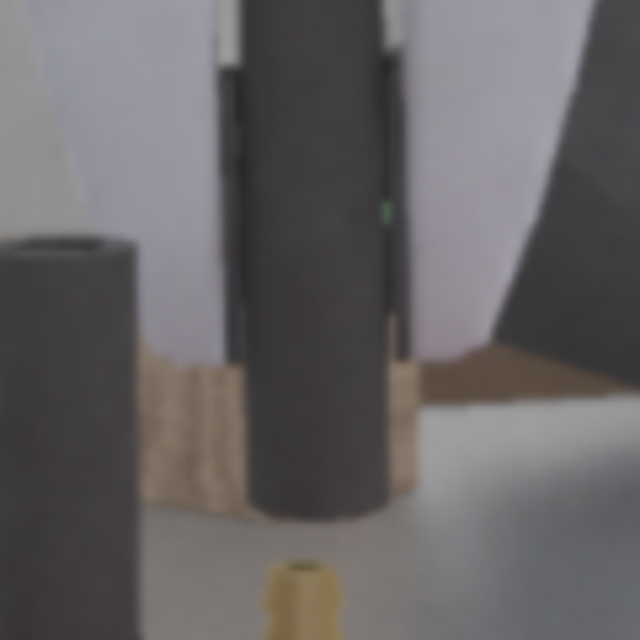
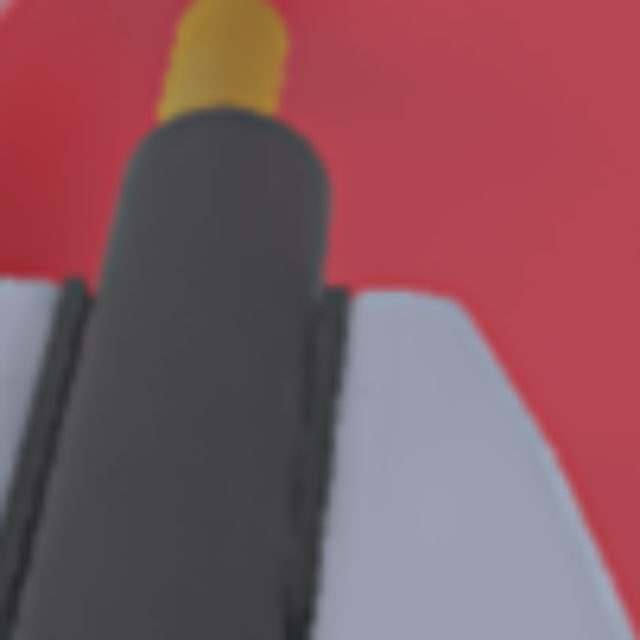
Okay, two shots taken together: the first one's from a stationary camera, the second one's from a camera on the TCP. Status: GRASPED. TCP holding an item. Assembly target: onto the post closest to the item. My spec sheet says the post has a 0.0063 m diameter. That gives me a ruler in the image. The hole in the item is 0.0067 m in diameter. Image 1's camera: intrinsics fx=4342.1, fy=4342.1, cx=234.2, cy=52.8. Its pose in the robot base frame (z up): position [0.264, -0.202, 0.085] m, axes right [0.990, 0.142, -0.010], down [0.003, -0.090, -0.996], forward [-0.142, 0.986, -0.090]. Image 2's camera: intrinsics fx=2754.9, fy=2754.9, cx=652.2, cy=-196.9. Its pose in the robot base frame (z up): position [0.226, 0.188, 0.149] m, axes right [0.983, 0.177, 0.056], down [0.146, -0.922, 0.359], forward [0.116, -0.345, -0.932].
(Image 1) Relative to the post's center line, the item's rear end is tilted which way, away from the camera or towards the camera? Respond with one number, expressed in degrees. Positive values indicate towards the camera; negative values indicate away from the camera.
4
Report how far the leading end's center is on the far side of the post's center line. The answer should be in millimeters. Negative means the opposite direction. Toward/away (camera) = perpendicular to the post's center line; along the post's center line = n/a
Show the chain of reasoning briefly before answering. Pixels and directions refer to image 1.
Image 1: leading end at x=318, y=503, post at x=301, y=566
Image 2: leading end at x=227, y=193, post at x=211, y=147
Let g be the gap along the axis, d the offset away from image 1's camera, and s the offset to the right in image 1
s ≈ 1.3 mm
In image 1 it looks 4.7 mm out along the axis: 0.98 g + 0.21 d = 4.7
In image 2 it looks 2.2 mm out along the axis: 0.48 g - 0.86 d - 0.15 s = 2.2
Solving: g = 4.8 mm, d = -0.1 mm
Final answer: -0.1
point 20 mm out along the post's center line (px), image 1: x=299, y=302
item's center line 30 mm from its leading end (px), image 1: x=312, y=109
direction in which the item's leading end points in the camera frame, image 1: [0.02, 0.99, 0.16]
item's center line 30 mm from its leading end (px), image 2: x=160, y=585
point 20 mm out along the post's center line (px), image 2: x=171, y=351
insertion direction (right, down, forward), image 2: [-0.06, -0.36, 0.93]
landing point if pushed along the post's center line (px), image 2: x=235, y=149
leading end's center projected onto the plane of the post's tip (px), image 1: x=319, y=566
